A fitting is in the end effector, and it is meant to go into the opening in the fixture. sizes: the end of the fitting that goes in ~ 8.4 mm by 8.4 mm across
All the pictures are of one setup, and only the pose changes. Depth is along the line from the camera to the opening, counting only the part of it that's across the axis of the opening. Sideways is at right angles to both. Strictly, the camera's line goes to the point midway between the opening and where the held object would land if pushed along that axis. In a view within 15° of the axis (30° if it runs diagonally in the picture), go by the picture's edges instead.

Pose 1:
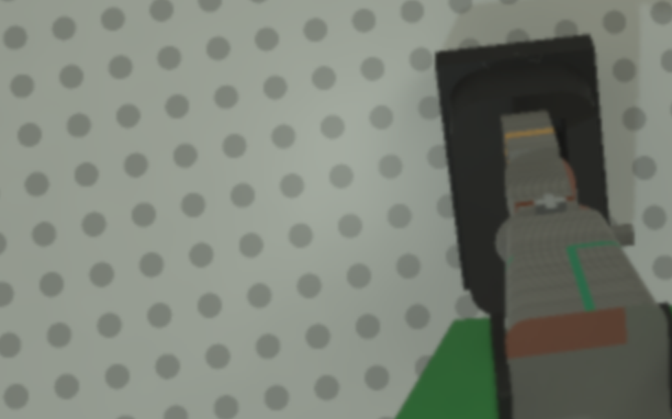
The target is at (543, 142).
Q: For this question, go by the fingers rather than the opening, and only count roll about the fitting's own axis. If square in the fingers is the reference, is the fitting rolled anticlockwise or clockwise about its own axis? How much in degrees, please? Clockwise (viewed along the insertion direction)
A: 3 deg anticlockwise
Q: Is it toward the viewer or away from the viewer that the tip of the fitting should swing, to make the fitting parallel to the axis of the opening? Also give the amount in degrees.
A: 2 deg toward
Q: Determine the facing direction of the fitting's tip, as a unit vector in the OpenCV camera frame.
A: [-0.08, -0.28, 0.96]

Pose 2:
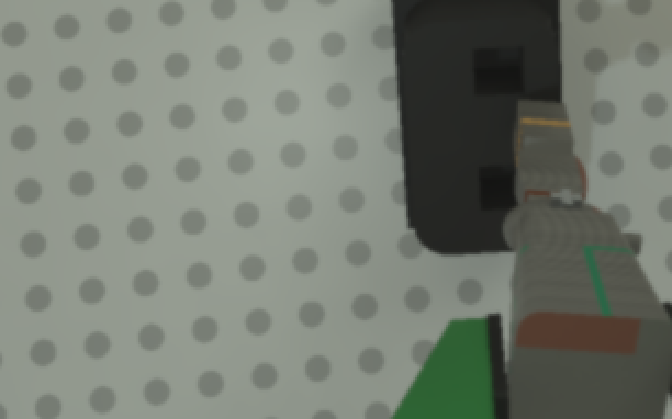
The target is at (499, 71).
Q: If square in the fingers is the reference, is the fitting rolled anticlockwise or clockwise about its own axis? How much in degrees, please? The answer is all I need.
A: 9 deg clockwise
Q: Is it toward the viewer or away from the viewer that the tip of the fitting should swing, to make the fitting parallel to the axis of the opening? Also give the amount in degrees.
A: 0 deg
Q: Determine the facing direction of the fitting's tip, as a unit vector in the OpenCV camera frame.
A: [-0.05, -0.31, 0.95]

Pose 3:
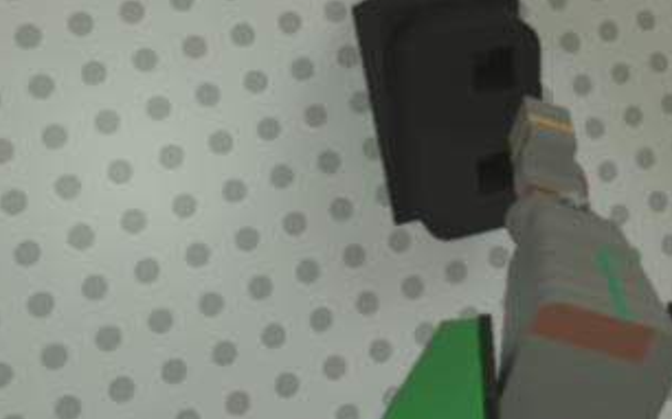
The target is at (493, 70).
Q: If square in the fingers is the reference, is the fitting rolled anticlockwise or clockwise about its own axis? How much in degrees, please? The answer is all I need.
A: 22 deg clockwise
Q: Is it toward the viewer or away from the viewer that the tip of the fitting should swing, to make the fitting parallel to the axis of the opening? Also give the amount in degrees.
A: 14 deg toward
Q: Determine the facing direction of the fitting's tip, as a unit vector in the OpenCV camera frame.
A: [-0.05, -0.31, 0.95]

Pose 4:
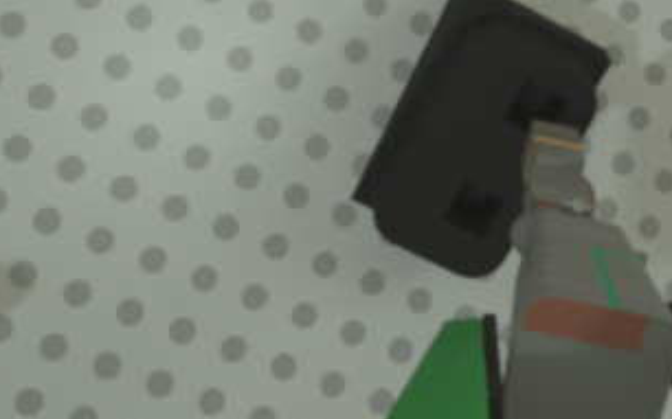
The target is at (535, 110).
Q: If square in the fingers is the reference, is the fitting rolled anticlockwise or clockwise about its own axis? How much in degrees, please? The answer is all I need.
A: 16 deg clockwise
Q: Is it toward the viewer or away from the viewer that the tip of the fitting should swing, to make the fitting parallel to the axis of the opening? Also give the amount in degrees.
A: 2 deg toward
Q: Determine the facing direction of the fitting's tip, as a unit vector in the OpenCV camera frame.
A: [-0.03, -0.25, 0.97]

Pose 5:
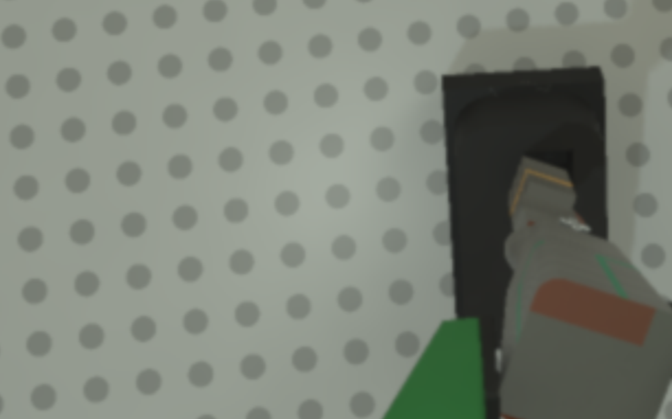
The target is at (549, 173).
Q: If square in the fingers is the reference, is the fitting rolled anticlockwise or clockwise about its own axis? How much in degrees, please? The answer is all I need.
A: 22 deg clockwise
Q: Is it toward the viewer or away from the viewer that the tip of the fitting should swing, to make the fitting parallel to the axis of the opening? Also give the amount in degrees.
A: 9 deg toward
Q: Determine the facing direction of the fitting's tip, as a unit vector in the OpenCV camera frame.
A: [-0.06, -0.14, 0.99]

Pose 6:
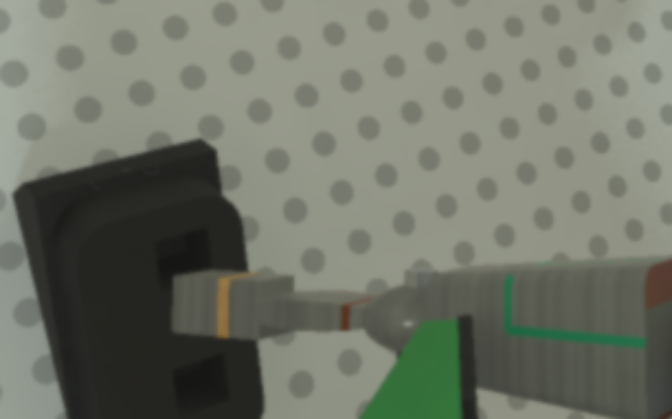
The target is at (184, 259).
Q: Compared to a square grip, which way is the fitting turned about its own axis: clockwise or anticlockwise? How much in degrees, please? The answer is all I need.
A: 6 deg clockwise
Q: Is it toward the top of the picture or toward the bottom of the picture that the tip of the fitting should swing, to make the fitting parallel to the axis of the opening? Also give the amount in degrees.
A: 8 deg up
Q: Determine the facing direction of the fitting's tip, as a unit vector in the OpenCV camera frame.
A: [-0.89, 0.05, 0.44]

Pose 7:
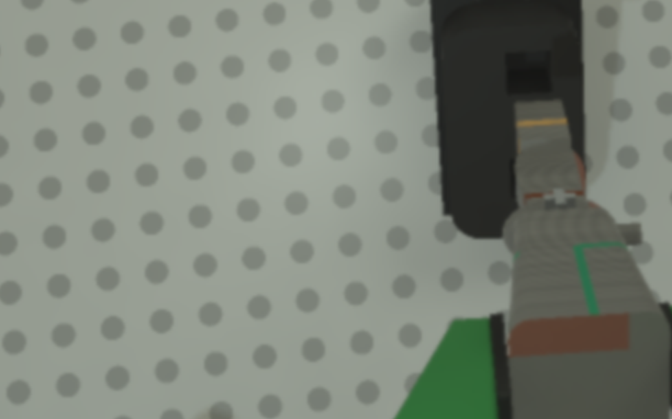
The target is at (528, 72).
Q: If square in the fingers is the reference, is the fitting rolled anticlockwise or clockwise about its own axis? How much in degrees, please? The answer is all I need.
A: 0 deg
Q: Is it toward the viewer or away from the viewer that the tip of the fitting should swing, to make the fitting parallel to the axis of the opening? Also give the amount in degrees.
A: 0 deg
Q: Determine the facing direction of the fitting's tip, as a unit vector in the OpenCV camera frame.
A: [-0.05, -0.31, 0.95]

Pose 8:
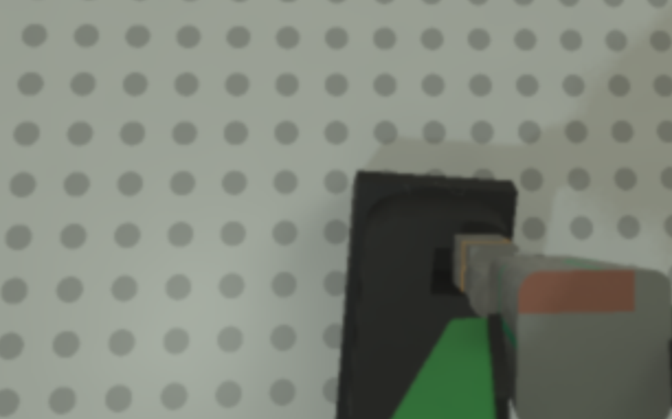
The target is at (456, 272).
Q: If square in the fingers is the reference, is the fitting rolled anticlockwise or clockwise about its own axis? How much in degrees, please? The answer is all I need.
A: 5 deg clockwise
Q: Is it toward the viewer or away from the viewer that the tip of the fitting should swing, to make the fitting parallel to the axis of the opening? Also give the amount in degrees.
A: 9 deg toward
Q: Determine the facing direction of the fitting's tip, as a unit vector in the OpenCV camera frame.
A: [-0.21, 0.06, 0.98]
